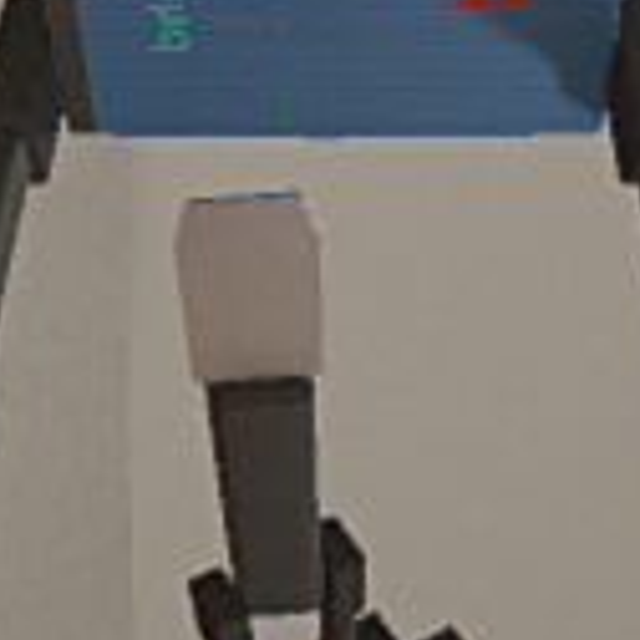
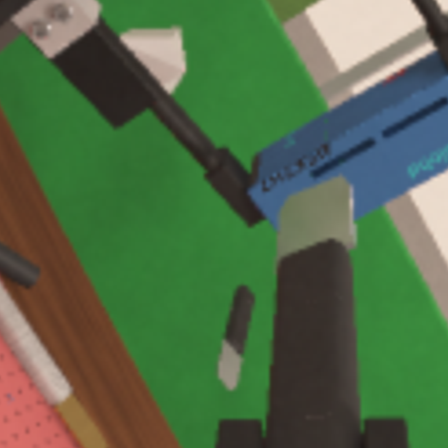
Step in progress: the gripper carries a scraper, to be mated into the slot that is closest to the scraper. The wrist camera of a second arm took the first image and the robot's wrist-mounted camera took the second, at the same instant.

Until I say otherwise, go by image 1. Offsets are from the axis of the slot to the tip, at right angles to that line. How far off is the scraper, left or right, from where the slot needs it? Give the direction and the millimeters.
8 mm left
